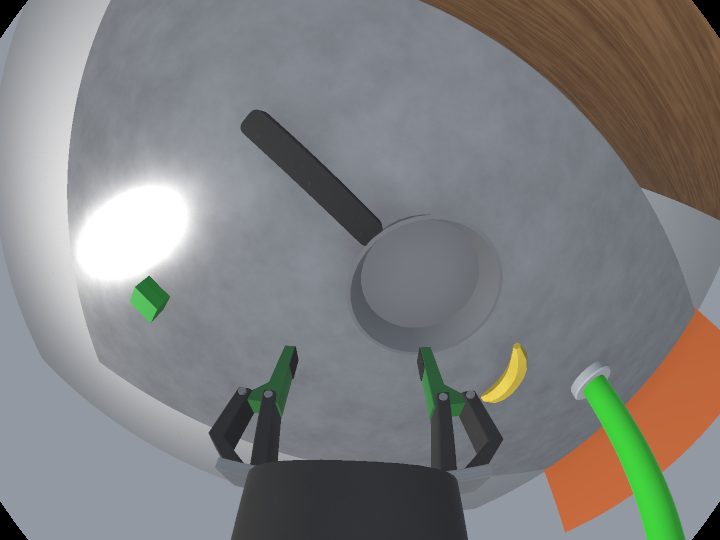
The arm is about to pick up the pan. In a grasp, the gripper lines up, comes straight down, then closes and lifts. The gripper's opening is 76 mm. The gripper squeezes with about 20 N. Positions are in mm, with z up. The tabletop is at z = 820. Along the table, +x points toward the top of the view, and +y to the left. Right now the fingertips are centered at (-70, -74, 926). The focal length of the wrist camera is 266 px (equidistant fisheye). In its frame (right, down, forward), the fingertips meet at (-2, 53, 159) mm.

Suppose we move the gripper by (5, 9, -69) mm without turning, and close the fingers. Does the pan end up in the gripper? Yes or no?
No
